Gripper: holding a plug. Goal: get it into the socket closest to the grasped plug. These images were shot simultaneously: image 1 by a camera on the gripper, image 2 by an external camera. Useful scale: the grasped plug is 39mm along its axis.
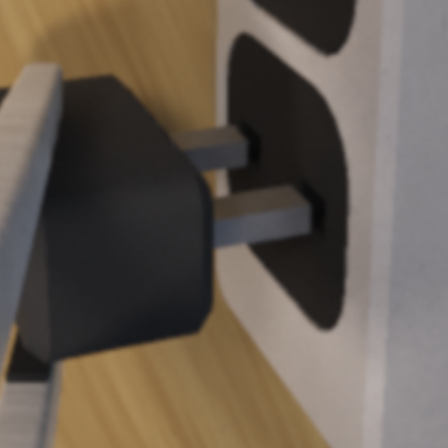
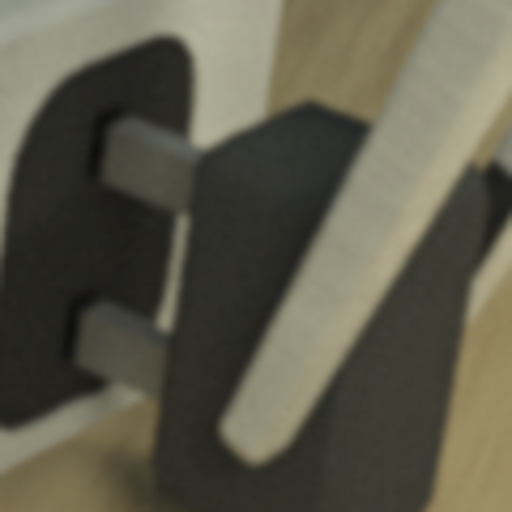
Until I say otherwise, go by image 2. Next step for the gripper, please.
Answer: It's lined up and straight, so guide it straight in.

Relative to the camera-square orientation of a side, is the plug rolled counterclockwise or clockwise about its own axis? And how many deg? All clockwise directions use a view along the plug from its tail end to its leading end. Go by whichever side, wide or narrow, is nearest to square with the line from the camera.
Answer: counterclockwise, 29°
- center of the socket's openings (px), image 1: (279, 174)
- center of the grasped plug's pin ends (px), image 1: (270, 174)
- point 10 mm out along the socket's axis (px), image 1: (212, 185)
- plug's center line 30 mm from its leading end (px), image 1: (62, 207)
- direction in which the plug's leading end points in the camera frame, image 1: [0.94, -0.10, 0.32]
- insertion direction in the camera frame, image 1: [0.94, -0.10, 0.32]
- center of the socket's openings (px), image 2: (91, 234)
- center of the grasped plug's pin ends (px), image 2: (100, 240)
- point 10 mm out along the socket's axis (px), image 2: (168, 267)
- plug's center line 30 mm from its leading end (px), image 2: (337, 343)
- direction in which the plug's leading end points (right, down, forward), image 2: [-0.73, -0.31, 0.62]
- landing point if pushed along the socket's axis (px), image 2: (90, 236)
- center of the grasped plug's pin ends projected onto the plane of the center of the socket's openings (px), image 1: (278, 173)
